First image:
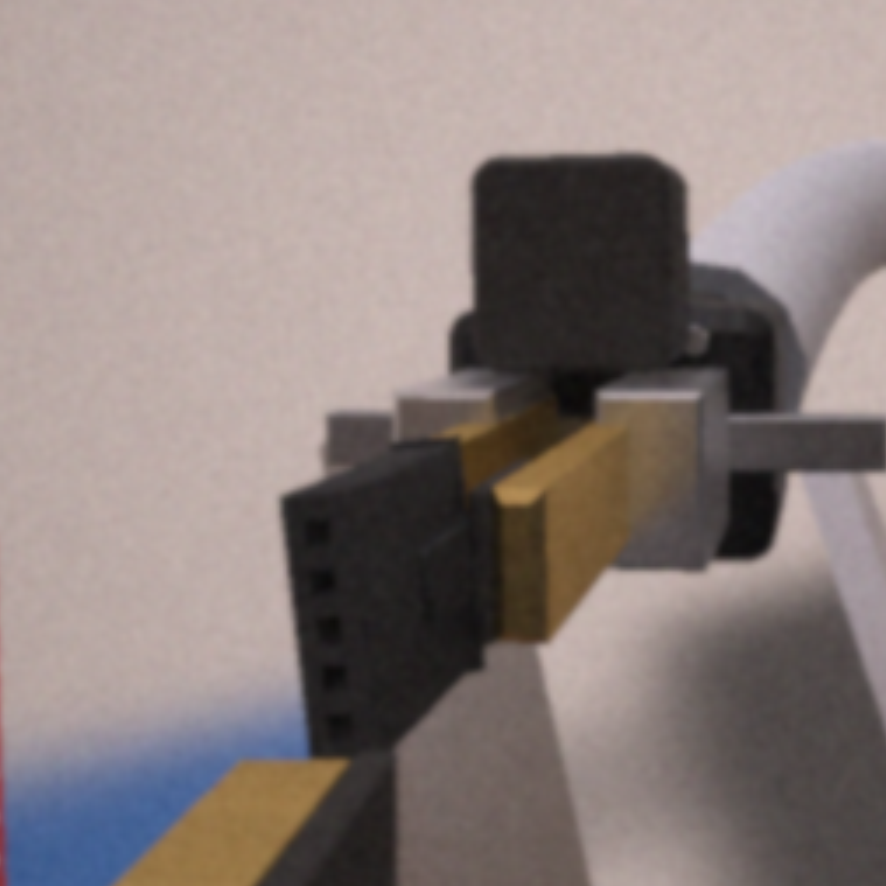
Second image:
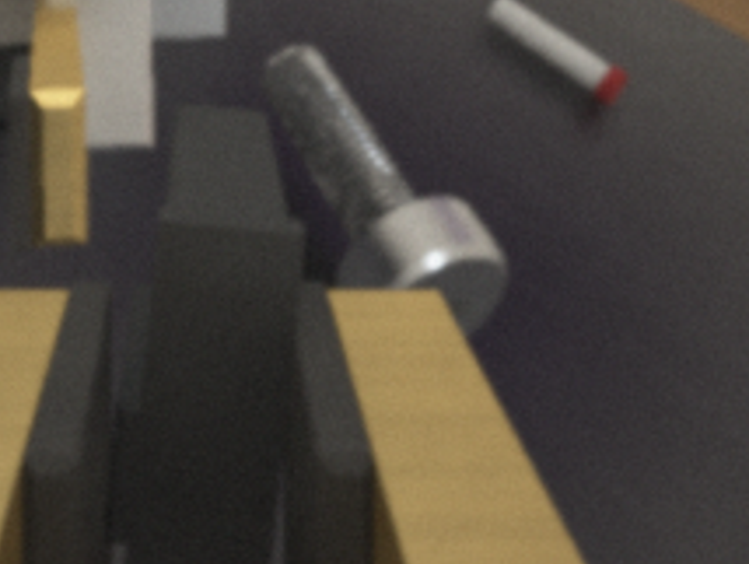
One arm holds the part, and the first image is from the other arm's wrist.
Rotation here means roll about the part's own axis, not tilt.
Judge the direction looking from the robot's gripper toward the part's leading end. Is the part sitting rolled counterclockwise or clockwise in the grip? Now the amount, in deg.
clockwise, 6°
